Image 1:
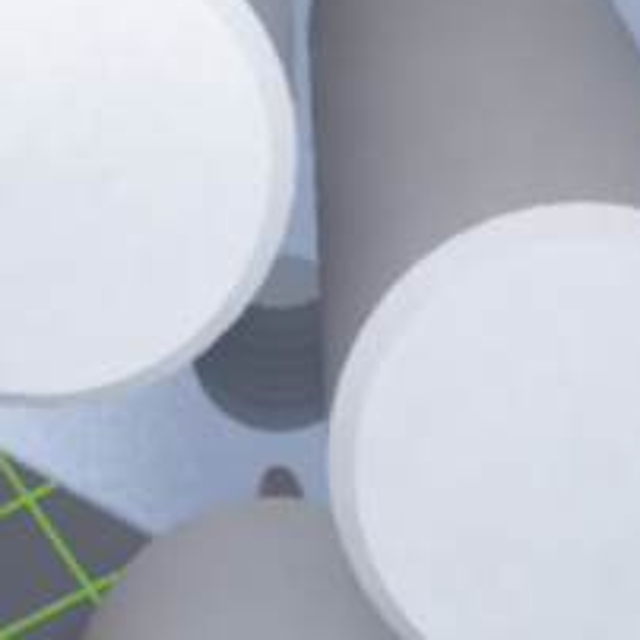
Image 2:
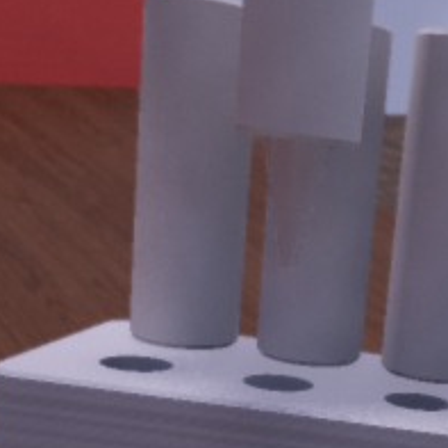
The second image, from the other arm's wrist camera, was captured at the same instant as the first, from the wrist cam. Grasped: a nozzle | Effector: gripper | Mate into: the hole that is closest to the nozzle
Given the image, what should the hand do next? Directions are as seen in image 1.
It's lined up and straight, so guide it straight in.
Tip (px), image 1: [278, 485]
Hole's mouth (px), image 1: [278, 343]
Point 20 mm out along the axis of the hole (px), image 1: [278, 489]
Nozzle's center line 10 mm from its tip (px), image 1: [278, 576]
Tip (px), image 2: [287, 269]
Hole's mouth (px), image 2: [278, 382]
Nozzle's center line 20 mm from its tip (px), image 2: [297, 144]
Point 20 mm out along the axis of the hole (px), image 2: [287, 265]
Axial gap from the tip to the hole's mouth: 19 mm
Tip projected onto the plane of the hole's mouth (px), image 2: [278, 382]
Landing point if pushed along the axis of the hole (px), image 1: [278, 344]
